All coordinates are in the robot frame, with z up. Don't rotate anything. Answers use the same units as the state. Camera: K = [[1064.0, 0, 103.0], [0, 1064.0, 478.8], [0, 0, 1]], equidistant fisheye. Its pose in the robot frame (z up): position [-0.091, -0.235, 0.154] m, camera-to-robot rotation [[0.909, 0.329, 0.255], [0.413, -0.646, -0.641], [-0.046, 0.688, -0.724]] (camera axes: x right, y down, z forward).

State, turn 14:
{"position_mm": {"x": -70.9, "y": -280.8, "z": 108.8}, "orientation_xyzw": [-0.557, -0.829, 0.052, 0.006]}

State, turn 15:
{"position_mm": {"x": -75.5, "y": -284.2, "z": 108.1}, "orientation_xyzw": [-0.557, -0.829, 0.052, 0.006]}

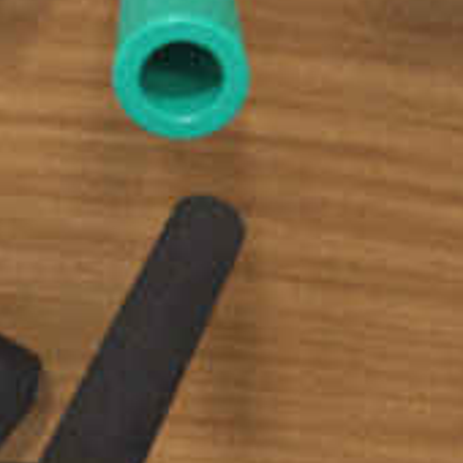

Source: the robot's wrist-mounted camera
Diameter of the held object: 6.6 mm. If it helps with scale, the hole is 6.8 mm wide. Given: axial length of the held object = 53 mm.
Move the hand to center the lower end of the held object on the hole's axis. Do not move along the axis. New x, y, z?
{"x": -83.0, "y": -274.5, "z": 108.1}
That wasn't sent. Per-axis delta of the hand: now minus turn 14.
{"x": -4.6, "y": -3.4, "z": -0.7}
